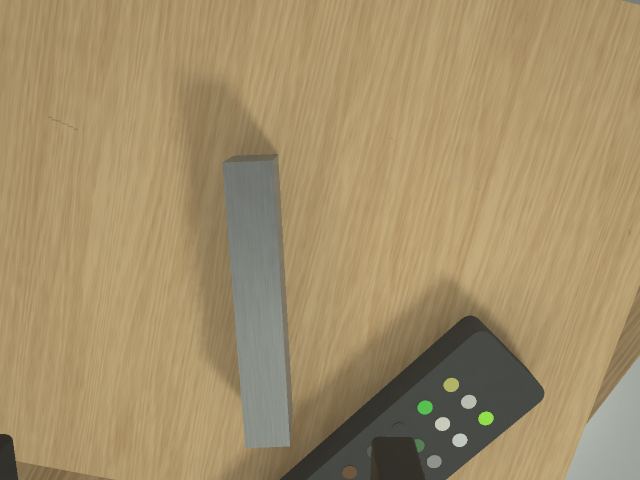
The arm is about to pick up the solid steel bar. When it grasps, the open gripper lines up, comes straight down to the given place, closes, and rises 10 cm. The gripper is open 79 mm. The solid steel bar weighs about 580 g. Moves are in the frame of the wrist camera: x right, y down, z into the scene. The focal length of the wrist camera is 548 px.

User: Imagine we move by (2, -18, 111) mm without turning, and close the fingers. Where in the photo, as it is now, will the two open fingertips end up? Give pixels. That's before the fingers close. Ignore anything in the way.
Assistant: (164, 314) and (350, 316)

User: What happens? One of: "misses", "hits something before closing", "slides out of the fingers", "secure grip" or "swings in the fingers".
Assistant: secure grip

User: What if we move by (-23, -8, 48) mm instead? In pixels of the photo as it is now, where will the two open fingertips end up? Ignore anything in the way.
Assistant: (28, 373) and (282, 375)

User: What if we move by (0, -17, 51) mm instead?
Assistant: (105, 342) and (355, 344)

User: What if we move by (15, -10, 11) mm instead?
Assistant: (103, 402) and (427, 404)

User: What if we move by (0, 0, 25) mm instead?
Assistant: (68, 424) and (361, 426)

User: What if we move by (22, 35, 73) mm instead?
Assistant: (191, 478) and (412, 479)

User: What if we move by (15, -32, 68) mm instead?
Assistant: (167, 290) and (395, 292)
